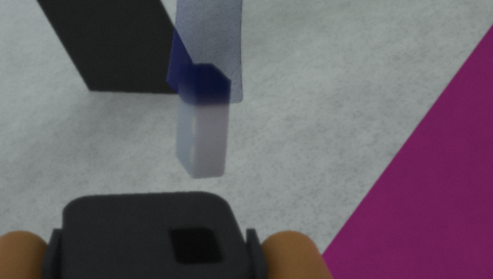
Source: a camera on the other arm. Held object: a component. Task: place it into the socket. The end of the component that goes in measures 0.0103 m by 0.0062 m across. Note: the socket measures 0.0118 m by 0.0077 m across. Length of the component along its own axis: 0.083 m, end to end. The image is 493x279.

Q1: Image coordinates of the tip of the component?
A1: (199, 165)
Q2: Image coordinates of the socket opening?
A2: (195, 243)
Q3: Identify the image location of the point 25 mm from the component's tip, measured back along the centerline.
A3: (207, 29)
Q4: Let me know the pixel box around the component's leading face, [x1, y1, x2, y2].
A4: [175, 152, 224, 179]
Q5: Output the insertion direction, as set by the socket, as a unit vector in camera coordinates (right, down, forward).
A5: [-0.01, 0.94, 0.33]
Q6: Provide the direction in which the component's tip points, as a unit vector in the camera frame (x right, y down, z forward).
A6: [-0.03, 0.94, 0.34]
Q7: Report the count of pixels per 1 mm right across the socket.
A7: 5.9
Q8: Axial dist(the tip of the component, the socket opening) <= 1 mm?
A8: no
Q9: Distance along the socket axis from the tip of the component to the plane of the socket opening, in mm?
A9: 9.5 mm
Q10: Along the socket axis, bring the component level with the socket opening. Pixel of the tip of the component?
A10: (197, 212)
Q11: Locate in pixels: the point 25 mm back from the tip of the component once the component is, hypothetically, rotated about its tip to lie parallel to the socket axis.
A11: (204, 29)
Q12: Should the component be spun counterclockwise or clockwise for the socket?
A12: Clockwise
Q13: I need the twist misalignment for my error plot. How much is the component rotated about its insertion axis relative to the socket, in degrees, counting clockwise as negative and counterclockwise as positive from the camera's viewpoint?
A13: 9.4°
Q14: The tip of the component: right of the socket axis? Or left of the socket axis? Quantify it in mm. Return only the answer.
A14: right, 0.1 mm
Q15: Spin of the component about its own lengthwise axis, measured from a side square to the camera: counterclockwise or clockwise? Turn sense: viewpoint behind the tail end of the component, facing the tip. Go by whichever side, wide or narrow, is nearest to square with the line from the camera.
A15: counterclockwise
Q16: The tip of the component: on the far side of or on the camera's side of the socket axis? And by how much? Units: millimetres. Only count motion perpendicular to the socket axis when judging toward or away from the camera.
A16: far side, 10.6 mm
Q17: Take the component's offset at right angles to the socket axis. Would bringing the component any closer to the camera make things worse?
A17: No
